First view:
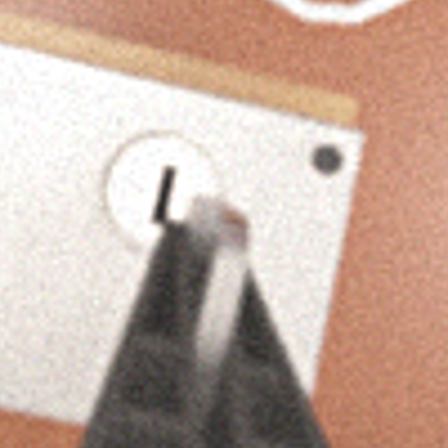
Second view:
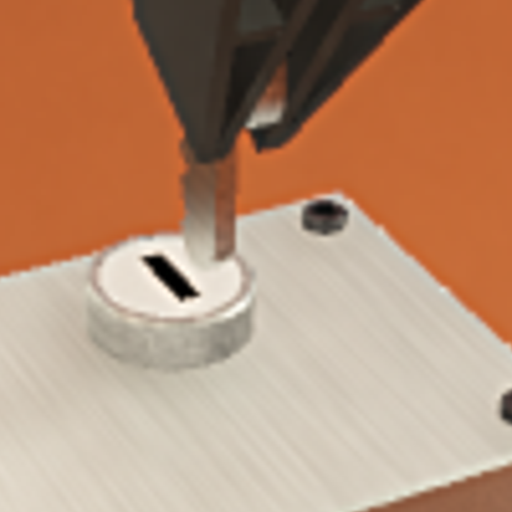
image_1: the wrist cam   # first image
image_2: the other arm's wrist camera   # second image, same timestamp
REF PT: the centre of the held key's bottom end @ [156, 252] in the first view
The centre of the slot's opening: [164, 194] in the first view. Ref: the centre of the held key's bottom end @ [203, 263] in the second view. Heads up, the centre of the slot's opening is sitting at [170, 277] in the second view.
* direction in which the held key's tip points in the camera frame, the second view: [-0.03, 0.83, 0.56]

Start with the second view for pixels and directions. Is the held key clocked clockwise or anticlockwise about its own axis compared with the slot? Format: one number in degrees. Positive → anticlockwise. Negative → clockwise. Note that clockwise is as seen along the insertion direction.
-2
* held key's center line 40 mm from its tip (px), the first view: [206, 329]
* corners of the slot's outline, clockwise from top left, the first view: [162, 161], [180, 165], [165, 228], [147, 224]
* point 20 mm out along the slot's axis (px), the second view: [175, 104]
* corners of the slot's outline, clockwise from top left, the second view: [138, 258], [162, 252], [202, 296], [179, 302]

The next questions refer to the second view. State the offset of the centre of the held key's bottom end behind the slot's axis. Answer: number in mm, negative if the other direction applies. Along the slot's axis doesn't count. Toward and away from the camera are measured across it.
-6.4
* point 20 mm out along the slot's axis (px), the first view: [185, 218]
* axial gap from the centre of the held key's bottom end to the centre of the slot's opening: 5.8 mm
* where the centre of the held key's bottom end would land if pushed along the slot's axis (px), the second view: [201, 312]
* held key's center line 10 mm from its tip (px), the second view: [206, 176]
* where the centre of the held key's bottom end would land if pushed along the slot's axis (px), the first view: [151, 244]
